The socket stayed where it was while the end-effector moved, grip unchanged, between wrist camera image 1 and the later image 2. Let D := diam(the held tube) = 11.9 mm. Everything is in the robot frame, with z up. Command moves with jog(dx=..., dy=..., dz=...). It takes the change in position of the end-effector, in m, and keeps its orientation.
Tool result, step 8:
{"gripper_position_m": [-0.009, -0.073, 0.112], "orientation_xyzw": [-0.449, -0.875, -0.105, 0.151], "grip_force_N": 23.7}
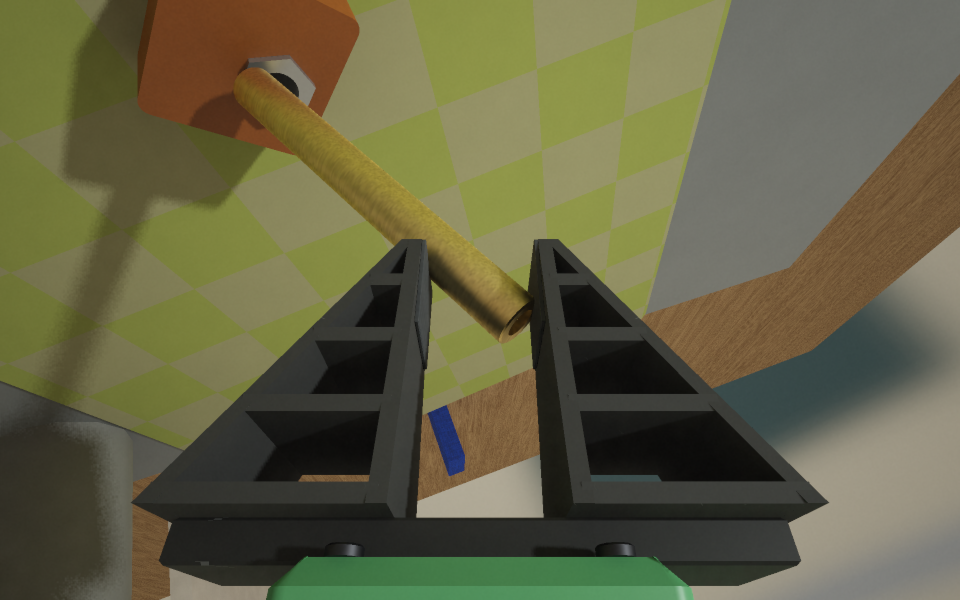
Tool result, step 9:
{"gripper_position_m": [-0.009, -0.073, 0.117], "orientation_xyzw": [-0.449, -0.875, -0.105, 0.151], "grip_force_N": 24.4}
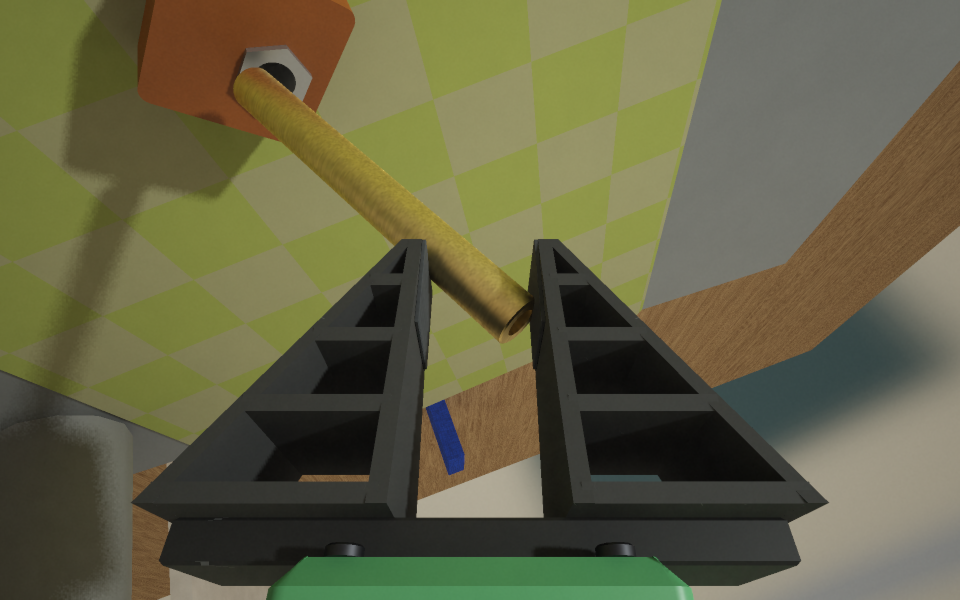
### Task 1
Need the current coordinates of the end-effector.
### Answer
[-0.009, -0.073, 0.117]
